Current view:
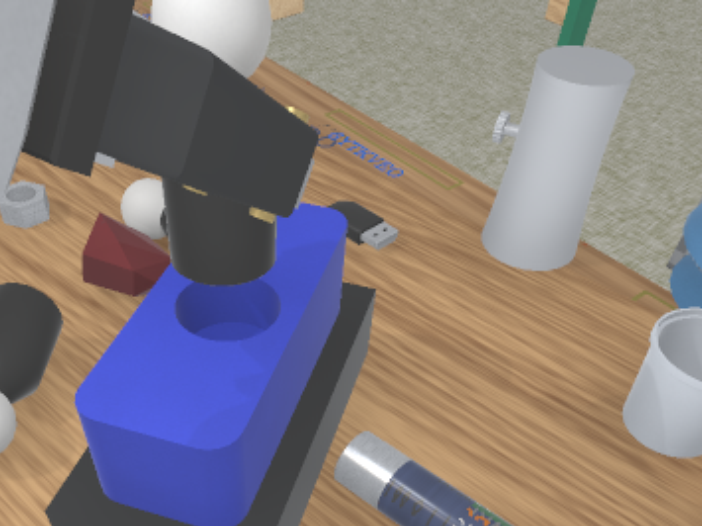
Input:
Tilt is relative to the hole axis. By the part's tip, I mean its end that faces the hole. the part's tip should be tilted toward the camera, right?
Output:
no
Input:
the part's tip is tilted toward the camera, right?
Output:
yes
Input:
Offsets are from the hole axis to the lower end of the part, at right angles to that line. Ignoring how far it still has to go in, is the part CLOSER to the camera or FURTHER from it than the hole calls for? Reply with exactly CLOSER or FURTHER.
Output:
FURTHER
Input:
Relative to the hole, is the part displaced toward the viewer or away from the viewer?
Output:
Away from the viewer
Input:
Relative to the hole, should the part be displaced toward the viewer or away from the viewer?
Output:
Toward the viewer
